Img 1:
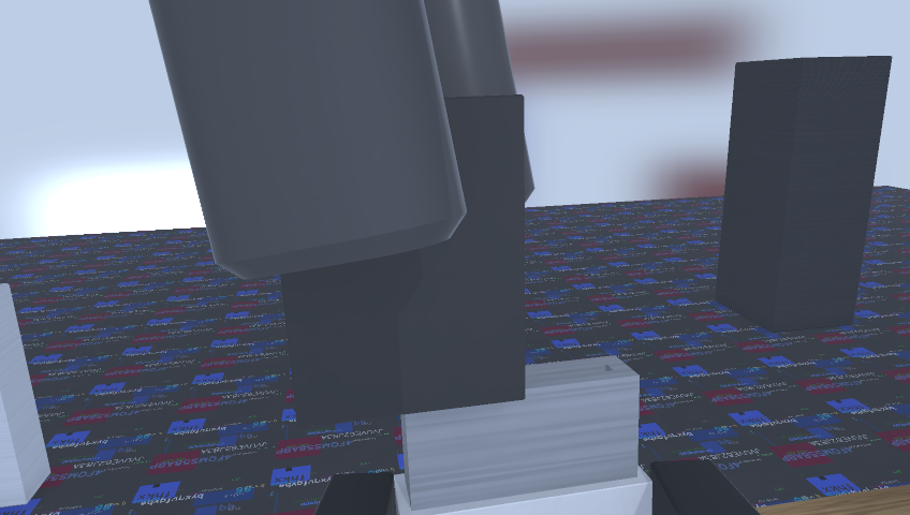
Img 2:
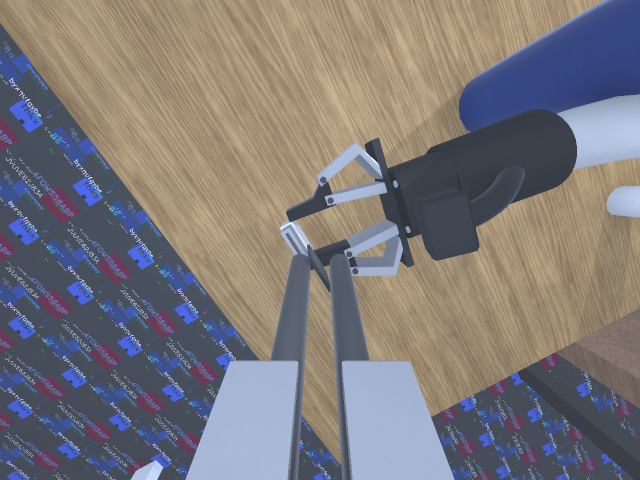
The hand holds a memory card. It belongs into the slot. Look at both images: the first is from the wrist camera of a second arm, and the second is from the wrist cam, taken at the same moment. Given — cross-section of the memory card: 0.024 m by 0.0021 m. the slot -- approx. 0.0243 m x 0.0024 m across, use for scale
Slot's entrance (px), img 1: (517, 377)
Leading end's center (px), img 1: (413, 409)
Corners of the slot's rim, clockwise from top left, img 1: (419, 385), (605, 363), (613, 370), (421, 393)
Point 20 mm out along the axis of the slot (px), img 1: (514, 218)
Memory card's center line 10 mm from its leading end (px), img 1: (408, 321)
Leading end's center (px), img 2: (316, 258)
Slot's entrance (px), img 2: (295, 247)
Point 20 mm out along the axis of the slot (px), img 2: (293, 257)
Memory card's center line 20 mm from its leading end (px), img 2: (319, 268)
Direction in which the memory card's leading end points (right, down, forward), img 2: [-0.08, -0.23, 0.97]
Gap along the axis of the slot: 0.0017 m
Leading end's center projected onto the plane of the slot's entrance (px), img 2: (316, 257)
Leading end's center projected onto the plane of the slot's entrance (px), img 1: (414, 423)
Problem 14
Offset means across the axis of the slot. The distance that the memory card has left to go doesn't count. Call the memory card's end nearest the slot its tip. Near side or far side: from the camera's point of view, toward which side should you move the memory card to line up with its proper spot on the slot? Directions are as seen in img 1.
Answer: Far side
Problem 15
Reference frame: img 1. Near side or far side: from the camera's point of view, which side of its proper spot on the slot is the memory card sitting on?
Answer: Near side
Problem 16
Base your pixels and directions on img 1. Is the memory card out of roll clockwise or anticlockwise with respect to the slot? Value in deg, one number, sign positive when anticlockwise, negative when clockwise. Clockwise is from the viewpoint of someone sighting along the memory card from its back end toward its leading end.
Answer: 0
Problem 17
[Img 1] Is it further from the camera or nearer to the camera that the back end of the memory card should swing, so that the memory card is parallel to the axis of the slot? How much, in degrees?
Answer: Further, 3°
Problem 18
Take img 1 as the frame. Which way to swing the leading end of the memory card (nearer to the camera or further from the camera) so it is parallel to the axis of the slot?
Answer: Nearer
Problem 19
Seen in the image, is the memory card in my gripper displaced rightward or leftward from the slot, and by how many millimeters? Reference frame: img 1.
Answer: Leftward, 12.0 mm
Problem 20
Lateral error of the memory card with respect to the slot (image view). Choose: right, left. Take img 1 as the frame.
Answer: Left
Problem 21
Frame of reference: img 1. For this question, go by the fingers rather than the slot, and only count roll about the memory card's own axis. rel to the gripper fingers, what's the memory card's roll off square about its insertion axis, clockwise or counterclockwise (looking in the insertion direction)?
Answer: counterclockwise
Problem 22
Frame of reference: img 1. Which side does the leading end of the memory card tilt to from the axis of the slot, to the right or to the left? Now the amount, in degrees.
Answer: Left, 1°
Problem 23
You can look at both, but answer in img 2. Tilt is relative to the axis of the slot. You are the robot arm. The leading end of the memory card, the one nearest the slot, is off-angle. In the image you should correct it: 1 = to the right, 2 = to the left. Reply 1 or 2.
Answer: 1
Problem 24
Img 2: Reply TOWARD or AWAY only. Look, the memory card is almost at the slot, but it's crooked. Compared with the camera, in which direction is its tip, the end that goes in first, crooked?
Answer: AWAY
